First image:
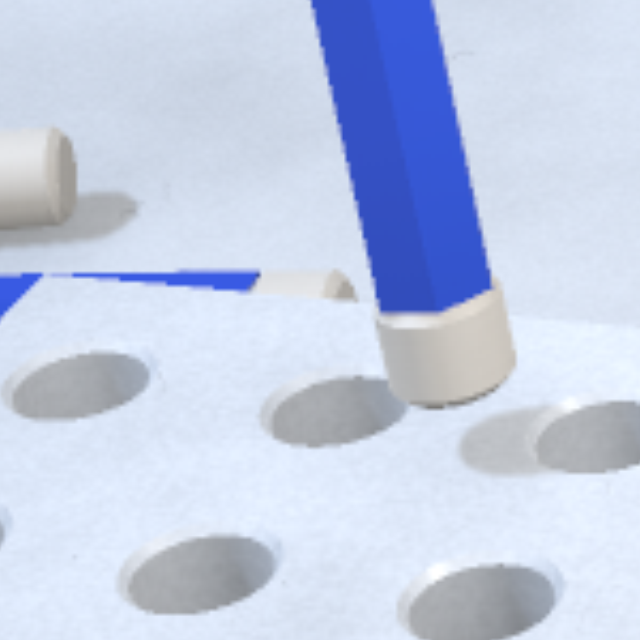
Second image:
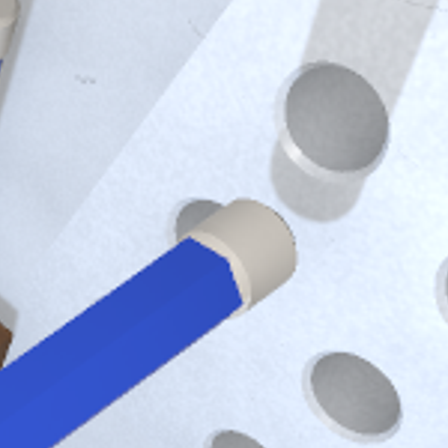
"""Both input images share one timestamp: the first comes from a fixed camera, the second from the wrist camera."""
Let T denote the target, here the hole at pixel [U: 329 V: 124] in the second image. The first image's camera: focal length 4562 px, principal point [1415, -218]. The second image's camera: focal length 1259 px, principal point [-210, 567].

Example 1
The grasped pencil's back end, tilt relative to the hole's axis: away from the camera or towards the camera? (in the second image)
Away

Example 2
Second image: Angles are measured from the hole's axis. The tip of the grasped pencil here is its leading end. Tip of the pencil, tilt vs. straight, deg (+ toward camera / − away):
5.2°
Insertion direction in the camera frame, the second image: [0.74, -0.60, 0.31]
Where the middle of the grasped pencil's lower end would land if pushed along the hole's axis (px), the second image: [297, 210]
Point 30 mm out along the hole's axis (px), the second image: [130, 283]
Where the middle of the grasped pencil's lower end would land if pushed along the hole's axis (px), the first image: [465, 445]
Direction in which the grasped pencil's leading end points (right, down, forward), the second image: [0.79, -0.57, 0.22]

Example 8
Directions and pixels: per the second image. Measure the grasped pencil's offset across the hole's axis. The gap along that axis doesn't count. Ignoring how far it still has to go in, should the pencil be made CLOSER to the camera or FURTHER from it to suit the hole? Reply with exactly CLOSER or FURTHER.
CLOSER
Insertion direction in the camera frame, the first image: [0.05, 0.91, 0.41]
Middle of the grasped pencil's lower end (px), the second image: [263, 238]
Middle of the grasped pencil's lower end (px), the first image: [455, 384]
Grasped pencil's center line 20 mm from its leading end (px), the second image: [124, 338]
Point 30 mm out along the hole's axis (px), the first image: [556, 105]
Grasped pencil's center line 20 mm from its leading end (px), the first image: [406, 159]

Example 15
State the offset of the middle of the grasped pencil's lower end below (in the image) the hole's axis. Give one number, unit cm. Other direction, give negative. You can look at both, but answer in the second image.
0.5
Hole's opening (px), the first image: [604, 430]
